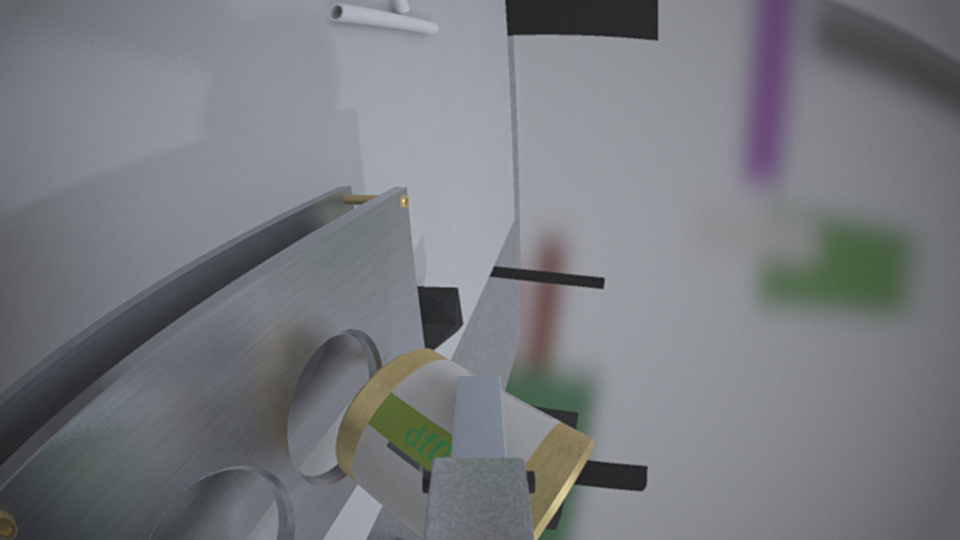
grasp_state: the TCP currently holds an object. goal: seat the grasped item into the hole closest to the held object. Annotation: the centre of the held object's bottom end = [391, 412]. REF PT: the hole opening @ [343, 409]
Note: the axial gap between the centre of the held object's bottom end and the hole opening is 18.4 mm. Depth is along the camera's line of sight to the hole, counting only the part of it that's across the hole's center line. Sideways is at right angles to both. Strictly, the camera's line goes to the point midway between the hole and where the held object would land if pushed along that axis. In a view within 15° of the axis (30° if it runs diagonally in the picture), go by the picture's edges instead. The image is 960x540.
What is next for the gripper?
Tilt the object's rear end 20° up in the image and 4° farther from the camera, pivoting on its leading end. Shift the object 4.6 mm down in the image and 5.2 mm closer to the camera. Then push it straight in.
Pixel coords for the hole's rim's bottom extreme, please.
[323, 481]
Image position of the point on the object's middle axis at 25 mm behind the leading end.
[441, 448]
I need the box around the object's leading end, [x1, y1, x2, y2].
[336, 350, 437, 468]
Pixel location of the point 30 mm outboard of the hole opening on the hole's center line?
[410, 430]
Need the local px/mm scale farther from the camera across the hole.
1.3
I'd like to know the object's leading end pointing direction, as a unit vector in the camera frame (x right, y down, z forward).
[-0.81, -0.35, 0.46]
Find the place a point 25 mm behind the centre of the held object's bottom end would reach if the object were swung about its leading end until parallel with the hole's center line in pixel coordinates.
[451, 428]
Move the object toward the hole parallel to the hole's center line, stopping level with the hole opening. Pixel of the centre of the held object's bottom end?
[352, 401]
